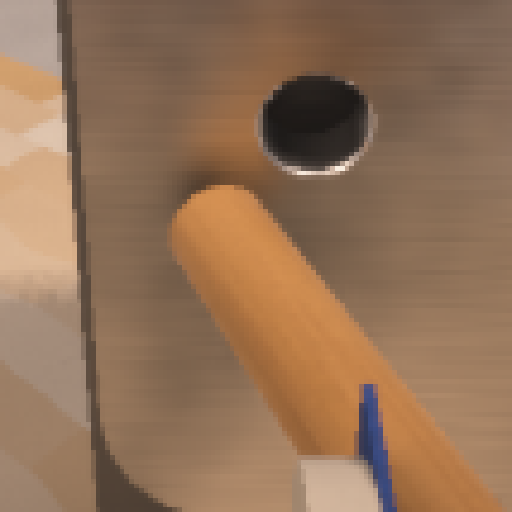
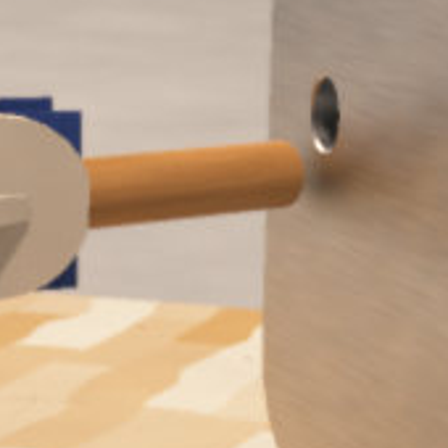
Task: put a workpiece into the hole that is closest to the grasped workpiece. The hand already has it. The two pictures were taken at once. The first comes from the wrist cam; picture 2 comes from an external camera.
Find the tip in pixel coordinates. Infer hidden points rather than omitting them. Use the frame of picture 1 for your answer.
[214, 225]
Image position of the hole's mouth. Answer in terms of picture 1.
[315, 126]
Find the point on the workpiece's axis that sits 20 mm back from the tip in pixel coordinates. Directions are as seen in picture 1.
[302, 349]
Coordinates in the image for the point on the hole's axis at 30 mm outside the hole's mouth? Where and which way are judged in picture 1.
[346, 332]
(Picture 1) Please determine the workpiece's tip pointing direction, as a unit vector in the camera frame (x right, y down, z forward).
[-0.36, -0.46, 0.81]
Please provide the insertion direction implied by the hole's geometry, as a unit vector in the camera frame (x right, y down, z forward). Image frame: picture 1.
[0.00, -0.51, 0.86]
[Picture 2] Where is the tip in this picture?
[285, 173]
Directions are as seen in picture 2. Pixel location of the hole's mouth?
[324, 114]
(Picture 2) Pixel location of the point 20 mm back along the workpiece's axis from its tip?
[176, 184]
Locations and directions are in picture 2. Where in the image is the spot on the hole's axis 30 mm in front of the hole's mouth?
[117, 121]
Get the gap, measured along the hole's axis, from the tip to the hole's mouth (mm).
2.0
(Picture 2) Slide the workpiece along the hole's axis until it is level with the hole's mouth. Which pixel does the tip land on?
[298, 173]
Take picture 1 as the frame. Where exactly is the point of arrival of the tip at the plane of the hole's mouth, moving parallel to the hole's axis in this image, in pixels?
[214, 214]
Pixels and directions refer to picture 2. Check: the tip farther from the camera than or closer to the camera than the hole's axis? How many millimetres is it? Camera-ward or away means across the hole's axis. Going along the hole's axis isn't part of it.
10.9 mm farther
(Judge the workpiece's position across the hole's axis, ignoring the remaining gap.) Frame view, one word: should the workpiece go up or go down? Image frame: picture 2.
up
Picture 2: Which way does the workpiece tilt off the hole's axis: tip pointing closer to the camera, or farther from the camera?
Farther
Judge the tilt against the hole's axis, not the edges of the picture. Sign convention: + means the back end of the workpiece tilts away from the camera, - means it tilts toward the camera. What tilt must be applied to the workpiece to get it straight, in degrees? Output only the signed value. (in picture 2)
+21
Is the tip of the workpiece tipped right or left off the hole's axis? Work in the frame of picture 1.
Left
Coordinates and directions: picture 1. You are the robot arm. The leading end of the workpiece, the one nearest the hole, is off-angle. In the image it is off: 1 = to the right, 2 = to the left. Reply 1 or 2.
2
